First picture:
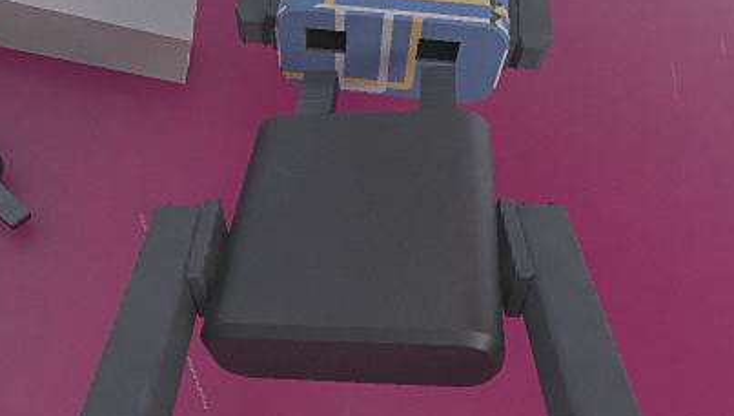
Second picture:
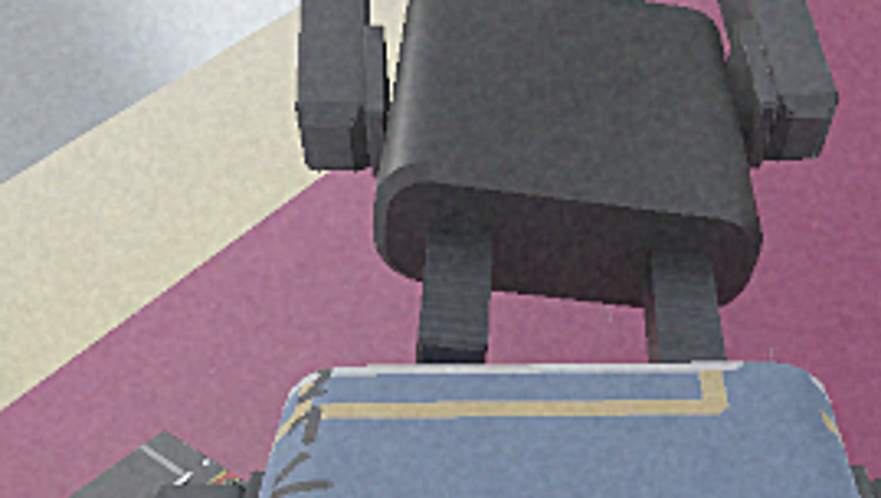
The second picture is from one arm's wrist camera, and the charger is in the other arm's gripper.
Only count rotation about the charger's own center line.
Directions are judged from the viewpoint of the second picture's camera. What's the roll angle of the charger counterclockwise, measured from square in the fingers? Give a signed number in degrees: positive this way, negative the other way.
-7

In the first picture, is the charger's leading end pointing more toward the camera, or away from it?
away
